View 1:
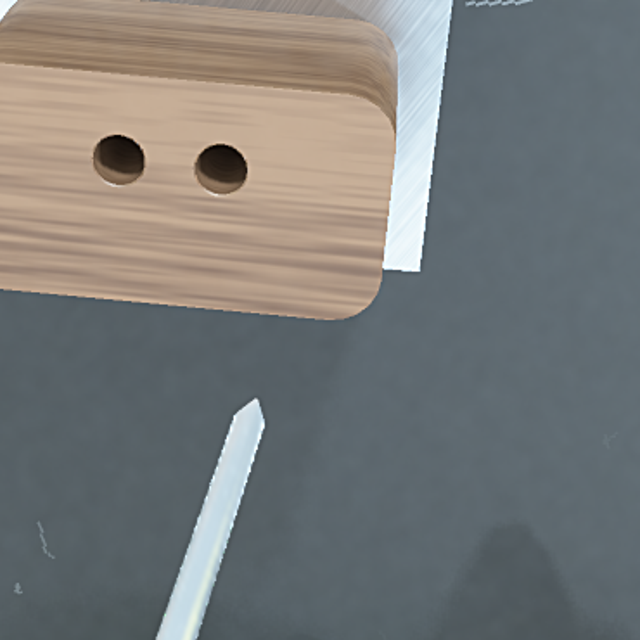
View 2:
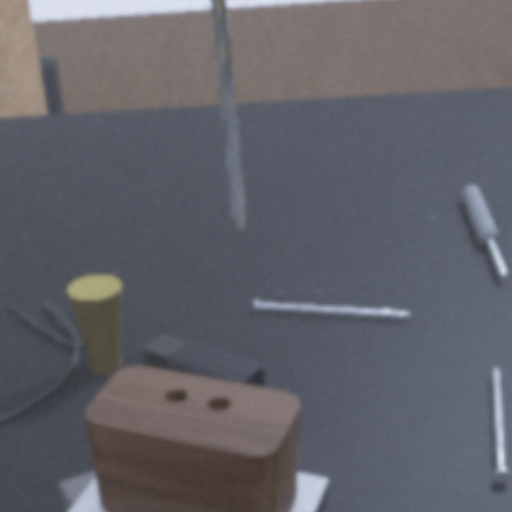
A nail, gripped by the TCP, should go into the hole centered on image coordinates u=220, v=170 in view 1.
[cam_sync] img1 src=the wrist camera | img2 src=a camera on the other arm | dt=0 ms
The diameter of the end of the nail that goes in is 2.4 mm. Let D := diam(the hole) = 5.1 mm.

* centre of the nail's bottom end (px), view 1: (256, 400)
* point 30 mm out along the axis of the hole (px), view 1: (186, 295)
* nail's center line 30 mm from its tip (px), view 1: (183, 618)
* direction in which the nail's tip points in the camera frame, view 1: [0.15, -0.51, 0.85]
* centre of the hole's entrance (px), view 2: (219, 403)
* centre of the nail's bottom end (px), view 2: (240, 232)
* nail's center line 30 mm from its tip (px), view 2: (222, 49)
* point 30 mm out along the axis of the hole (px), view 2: (213, 275)
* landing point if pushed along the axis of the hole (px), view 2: (243, 418)
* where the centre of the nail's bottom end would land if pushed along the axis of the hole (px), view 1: (288, 210)
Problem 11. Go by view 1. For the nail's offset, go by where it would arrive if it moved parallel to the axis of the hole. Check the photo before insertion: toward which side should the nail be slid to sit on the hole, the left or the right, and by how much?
The left, 7.3 mm
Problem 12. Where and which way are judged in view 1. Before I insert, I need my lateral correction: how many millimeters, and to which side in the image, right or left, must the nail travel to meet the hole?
7.3 mm, left
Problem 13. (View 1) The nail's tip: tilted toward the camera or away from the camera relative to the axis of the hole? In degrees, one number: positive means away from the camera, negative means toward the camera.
-1
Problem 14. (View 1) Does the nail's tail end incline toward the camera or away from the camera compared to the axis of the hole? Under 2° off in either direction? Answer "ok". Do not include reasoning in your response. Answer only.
ok
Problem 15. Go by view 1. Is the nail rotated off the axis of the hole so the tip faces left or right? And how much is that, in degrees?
right, 4°
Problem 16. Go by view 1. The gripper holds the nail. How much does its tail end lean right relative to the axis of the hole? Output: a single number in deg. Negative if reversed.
-4
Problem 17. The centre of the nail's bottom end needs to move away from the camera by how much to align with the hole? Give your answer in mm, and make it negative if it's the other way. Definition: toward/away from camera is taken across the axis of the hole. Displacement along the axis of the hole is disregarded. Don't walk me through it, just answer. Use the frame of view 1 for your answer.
-2.4
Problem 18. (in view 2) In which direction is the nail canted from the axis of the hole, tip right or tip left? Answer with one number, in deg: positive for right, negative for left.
4
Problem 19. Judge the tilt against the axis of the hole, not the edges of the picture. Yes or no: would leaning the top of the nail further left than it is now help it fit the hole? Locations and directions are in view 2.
no
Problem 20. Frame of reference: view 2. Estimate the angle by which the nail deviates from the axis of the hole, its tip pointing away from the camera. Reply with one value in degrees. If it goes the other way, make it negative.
-1
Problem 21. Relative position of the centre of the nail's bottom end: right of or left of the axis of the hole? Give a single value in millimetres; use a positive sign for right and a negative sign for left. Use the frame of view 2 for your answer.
5.2
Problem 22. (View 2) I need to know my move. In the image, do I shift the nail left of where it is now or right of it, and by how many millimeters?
Left of it, 5.2 mm
